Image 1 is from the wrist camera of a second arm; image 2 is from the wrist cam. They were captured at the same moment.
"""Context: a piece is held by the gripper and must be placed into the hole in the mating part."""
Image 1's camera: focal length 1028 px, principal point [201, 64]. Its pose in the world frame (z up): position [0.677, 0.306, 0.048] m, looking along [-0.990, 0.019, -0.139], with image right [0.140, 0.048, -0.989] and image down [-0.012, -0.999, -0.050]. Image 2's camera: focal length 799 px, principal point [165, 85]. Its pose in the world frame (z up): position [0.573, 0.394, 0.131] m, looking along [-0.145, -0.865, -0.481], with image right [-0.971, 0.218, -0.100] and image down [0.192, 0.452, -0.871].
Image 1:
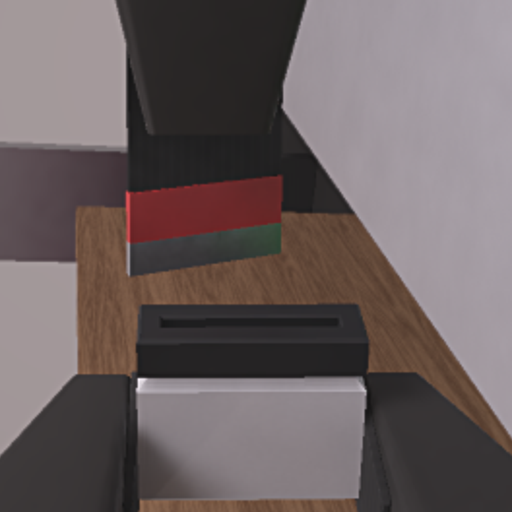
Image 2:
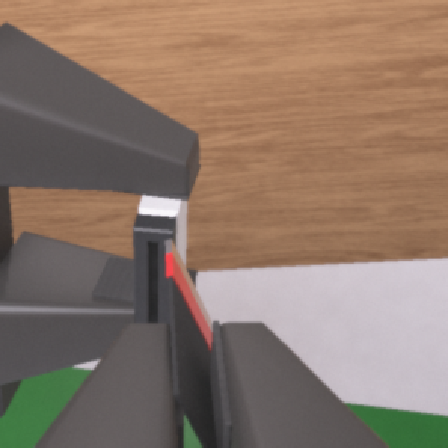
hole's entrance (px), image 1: [251, 320]
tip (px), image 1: [205, 263]
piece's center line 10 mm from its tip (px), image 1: [206, 183]
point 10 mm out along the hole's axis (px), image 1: [253, 244]
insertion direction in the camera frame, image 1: [-0.01, 0.94, 0.34]
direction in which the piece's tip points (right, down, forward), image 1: [0.00, 0.98, 0.17]
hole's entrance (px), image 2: [152, 287]
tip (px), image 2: [188, 280]
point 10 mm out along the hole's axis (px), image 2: [144, 323]
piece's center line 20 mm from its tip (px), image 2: [195, 360]
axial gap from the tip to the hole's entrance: 3.4 mm
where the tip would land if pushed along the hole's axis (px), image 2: [190, 269]
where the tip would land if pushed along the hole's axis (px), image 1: [205, 287]
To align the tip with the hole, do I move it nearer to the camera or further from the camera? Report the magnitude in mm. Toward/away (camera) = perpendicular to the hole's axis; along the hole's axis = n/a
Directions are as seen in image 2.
6.1 mm further
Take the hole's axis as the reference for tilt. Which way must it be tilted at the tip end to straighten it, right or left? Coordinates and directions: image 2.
right
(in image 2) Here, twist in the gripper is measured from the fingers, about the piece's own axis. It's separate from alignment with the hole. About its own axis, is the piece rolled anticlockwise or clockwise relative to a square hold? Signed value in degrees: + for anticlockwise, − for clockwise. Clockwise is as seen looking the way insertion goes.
+22
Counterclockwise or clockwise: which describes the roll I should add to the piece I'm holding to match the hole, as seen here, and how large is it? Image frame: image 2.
Clockwise, 22°.
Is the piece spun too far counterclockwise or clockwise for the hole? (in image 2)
Counterclockwise
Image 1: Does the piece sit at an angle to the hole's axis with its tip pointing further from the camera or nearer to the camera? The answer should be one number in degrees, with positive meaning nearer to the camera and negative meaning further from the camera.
+10
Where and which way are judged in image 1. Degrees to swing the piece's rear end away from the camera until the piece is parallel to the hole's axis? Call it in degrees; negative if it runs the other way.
-10
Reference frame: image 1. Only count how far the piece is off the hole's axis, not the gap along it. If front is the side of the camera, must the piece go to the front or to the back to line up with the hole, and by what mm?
To the front, 6.8 mm.
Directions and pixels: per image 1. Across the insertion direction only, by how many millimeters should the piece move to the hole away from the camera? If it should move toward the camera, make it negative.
-6.8 mm
